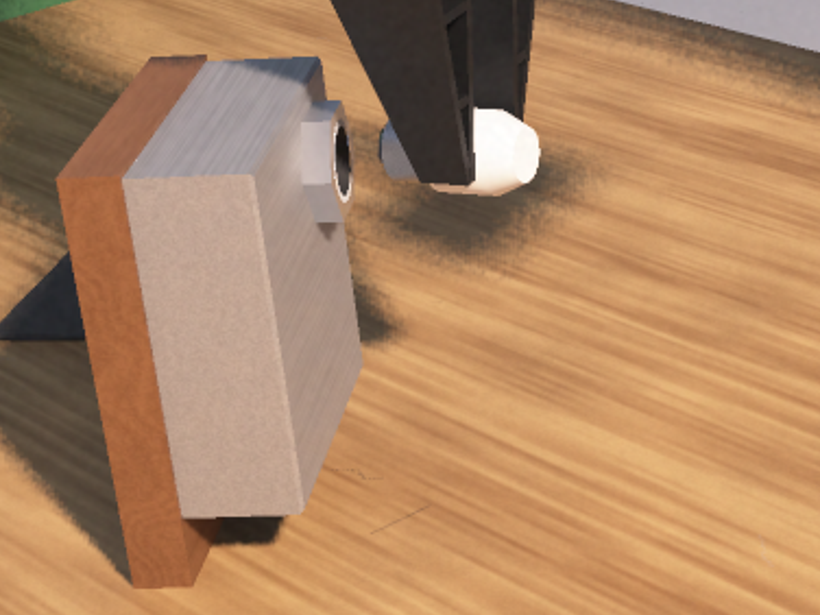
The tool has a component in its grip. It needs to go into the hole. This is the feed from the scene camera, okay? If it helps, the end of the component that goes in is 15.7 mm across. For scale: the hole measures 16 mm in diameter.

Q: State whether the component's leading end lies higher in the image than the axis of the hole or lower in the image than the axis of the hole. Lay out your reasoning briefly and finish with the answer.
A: Tip at (390,145), hole at (342,160)
Gap along the axis ≈ 10.6 mm
Pushed straight in, it lands at (344,147)
Its miss has a component of 12.9 px toward the top of the picture
Scale that way ≈ 4.4 px/mm
Offset = 12.9 / 4.4 = 2.9 mm
Answer: higher
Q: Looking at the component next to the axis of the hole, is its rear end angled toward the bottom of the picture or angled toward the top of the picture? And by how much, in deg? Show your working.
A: Tip at (390,145)
30 mm back along its center line: (506,153)
If it were straight, that would be at (520,140)
The difference has a component of 12.6 px toward the bottom of the picture
At about 4.45 px/mm, that's 12.6 / 4.45 = 2.8 mm
Its rear end leans asin(2.8 / 30) = 5° that way, so its tip points toward the top of the picture
Answer: down, 5°
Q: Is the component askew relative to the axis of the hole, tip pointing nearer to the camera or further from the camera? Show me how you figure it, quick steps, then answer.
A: If it were straight, the component would be seen about 79° from end-on
It's seen about 59° from end-on
Its rear end leans 79 - 59 = 20° nearer to the camera, so its tip points further from the camera
Answer: further
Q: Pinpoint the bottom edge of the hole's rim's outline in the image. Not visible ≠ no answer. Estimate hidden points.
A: (344,195)
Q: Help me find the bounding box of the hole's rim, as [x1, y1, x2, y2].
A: [334, 125, 350, 195]
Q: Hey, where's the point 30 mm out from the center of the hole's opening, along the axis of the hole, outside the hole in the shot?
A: (472,155)
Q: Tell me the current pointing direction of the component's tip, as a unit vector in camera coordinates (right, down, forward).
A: [-0.91, -0.10, 0.40]
